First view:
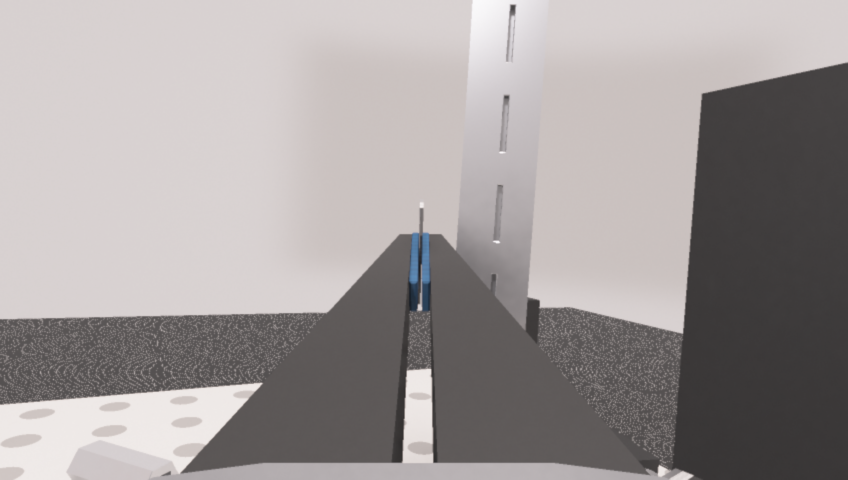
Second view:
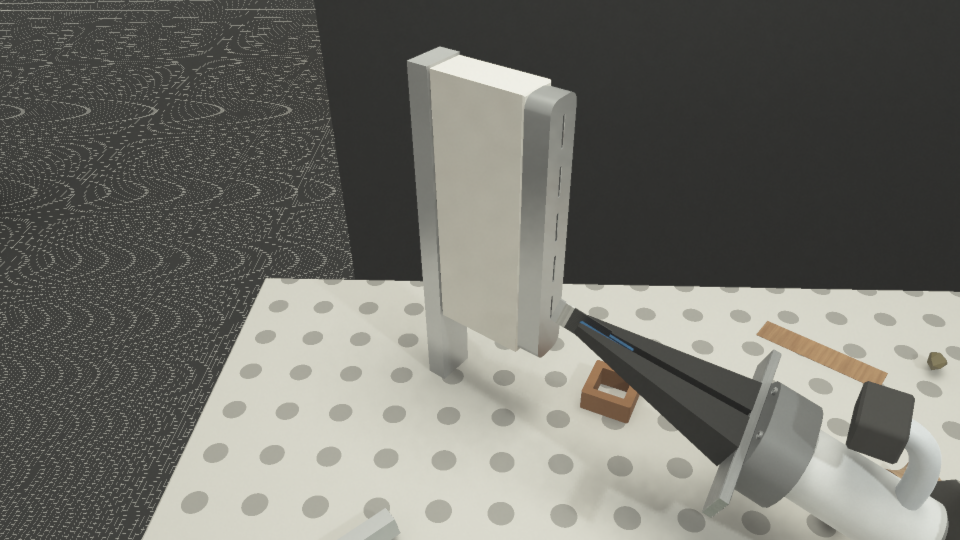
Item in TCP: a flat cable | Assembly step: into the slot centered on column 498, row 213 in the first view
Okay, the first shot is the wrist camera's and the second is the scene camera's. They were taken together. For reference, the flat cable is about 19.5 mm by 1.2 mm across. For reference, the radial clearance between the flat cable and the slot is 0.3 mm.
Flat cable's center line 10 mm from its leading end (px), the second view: [569, 317]
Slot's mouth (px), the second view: [554, 269]
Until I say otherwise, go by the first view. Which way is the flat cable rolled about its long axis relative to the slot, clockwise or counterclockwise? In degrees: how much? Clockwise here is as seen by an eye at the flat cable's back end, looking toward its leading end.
1° counterclockwise
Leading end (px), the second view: [555, 308]
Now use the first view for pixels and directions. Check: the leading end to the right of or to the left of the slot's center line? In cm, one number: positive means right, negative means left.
-2.54
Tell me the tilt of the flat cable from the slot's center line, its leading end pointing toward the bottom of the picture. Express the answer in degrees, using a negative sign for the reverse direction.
-19
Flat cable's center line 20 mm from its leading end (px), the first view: [420, 249]
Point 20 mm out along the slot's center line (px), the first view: [499, 210]
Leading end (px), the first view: [420, 227]
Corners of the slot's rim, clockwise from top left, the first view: [498, 184], [502, 185], [498, 241], [494, 241]
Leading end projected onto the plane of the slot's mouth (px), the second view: [531, 297]
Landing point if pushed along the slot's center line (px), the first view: [427, 228]
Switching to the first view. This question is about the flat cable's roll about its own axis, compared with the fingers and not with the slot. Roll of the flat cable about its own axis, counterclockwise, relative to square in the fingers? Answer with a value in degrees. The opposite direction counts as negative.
-2
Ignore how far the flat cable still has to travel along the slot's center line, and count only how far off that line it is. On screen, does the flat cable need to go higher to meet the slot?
Yes
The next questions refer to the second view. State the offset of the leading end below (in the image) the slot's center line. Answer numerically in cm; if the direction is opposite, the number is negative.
2.20
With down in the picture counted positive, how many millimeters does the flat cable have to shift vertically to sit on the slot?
-22.0 mm
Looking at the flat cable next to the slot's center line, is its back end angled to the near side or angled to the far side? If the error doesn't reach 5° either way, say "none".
Far side
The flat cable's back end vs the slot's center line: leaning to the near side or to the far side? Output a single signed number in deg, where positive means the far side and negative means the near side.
19
